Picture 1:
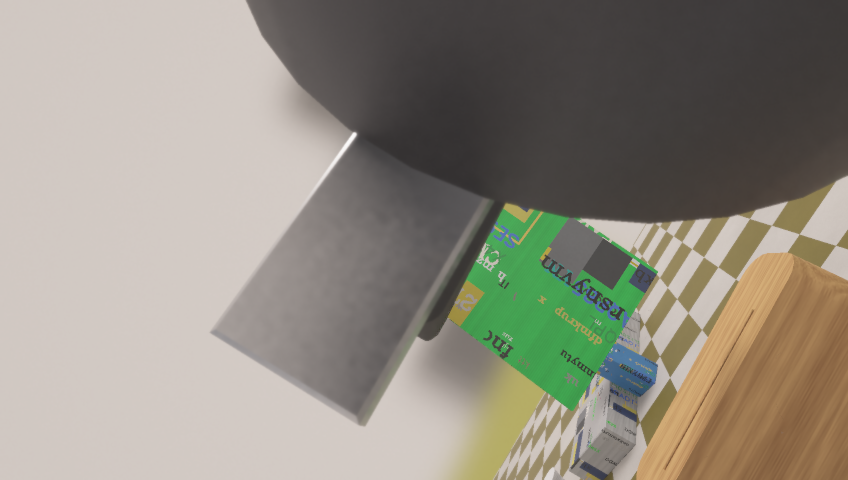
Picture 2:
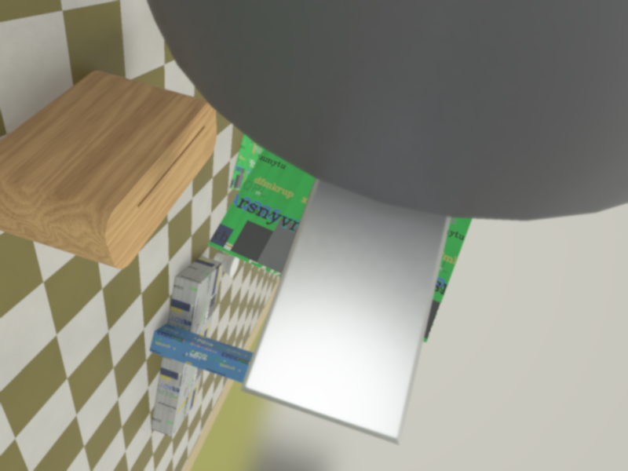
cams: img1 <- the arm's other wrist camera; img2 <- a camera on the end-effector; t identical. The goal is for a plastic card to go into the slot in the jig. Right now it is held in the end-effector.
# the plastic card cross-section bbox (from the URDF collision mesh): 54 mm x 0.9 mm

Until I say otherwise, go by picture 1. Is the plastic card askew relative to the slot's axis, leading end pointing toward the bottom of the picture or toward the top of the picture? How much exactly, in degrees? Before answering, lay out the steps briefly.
Leading end at (617, 338)
50 mm back along its center line: (485, 244)
If it were straight, that would be at (474, 262)
The difference has a component of 21.0 px toward the top of the picture
At about 3.06 px/mm, that's 21.0 / 3.06 = 6.9 mm
Its back end leans asin(6.9 / 50) = 8° that way, so its leading end points toward the bottom of the picture
So: Down, 8°
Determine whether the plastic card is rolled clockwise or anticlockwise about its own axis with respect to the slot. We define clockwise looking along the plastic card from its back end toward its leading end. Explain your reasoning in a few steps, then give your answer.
Across its leading end, its midline runs from (574, 407) to (656, 275)
Matched to the slot, that would run from (568, 403) to (667, 271)
So it's rolled about 21° anticlockwise
So: Anticlockwise
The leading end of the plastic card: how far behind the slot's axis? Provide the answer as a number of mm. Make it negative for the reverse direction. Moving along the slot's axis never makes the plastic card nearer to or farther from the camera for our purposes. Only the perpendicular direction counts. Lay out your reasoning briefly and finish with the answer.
Picture 1: leading end at (617, 338), slot at (708, 390)
Picture 2: leading end at (242, 186), slot at (175, 162)
Let g be the gap along the axis, d the offset away from picture 1's camera, and s the offset downward in picture 1
s ≈ -1.0 mm
In picture 1 it looks 27.4 mm out along the axis: 0.92 g + 0.38 d = 27.4
In picture 2 it looks 1.5 mm across the axis (down is positive): 0.69 d - 0.73 s = 1.5
Solving: g = 29.3 mm, d = 1.1 mm
So: 1.1
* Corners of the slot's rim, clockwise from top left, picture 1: (750, 313), (752, 313), (666, 467), (665, 465)
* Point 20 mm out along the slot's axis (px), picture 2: (221, 175)
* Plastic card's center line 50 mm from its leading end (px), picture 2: (359, 234)
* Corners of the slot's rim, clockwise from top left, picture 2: (203, 126), (204, 128), (140, 206), (139, 203)
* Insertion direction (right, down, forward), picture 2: [-0.95, -0.29, 0.10]
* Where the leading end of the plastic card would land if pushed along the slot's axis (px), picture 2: (174, 166)
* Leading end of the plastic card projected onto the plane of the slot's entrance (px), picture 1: (708, 386)
